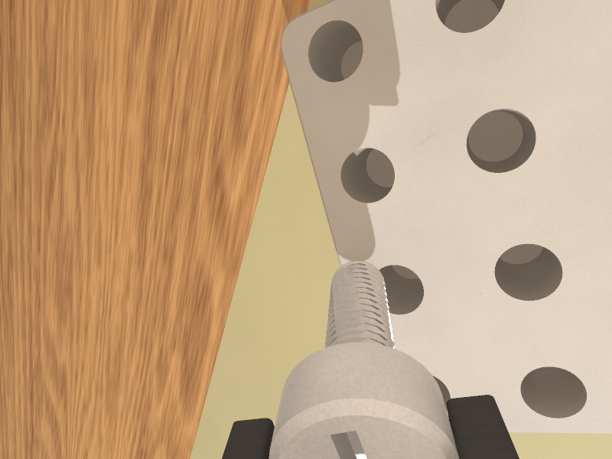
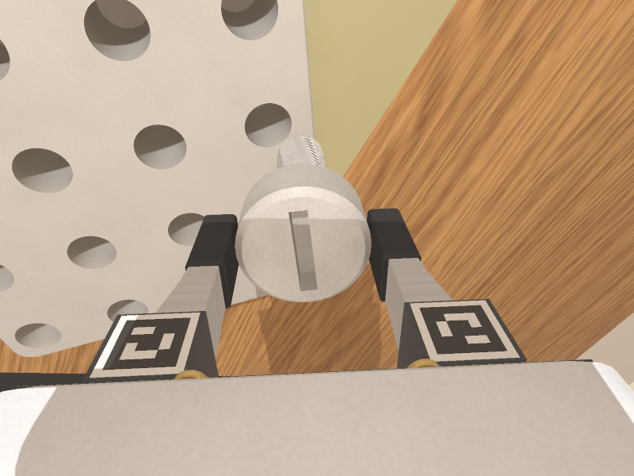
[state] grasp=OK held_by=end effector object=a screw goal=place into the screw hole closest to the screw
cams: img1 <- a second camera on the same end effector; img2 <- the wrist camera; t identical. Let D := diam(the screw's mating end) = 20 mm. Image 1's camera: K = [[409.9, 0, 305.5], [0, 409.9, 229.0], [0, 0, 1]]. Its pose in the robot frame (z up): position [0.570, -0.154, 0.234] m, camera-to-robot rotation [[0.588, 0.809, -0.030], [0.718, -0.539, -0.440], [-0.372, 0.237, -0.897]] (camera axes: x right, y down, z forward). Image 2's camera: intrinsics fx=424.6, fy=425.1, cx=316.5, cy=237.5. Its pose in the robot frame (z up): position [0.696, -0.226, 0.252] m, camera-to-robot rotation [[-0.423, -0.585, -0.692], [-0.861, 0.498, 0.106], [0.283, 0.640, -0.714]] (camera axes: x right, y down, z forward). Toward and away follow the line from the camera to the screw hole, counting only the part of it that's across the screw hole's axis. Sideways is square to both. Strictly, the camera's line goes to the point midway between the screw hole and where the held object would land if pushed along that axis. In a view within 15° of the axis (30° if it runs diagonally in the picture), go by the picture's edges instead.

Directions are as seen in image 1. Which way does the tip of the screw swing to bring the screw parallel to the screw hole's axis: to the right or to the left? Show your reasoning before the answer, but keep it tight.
Tip at (357,283)
50 mm back along its center line: (360,382)
If it were straight, that would be at (307,352)
The difference has a component of 60.4 px to the right
At about 4.0 px/mm, that's 60.4 / 4.0 = 15.1 mm
Its back end leans asin(15.1 / 50) = 18° that way, so its tip points to the left
Answer: Right
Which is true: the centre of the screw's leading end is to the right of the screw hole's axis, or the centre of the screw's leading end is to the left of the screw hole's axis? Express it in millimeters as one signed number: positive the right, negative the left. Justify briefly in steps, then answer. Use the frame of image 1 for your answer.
Tip at (357,283), screw hole at (396,290)
Gap along the axis ≈ 14.0 mm
Pushed straight in, it lands at (366,271)
Its miss has a component of 35.3 px to the left
Scale that way ≈ 2.6 px/mm
Offset = 35.3 / 2.6 = 13.6 mm
Answer: -13.6
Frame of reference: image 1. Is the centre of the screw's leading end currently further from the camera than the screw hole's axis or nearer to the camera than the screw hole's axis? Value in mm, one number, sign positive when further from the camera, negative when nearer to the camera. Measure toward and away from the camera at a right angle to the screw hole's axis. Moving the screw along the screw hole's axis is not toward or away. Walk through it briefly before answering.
Image 1: tip at (357,283), screw hole at (396,290)
Image 2: tip at (300,156), screw hole at (268,126)
Let g be the gap along the axis, d the offset away from image 1's camera, and s the offset to the right in image 1
s ≈ -13.6 mm
In image 1 it looks 4.0 mm out along the axis: 0.41 g + 0.91 d + 0.09 s = 4.0
In image 2 it looks 16.8 mm out along the axis: 0.48 g - 0.49 d - 0.73 s = 16.8
Solving: g = 13.8 mm, d = -0.5 mm
Answer: -0.5
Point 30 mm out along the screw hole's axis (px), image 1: (380,324)
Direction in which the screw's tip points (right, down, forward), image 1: [0.10, -0.38, 0.92]
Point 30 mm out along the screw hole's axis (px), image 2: (284,161)
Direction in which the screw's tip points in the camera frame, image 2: [-0.05, -0.51, 0.86]
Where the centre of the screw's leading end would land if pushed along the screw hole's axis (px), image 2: (292,140)
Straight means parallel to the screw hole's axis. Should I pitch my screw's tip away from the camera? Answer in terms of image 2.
No.
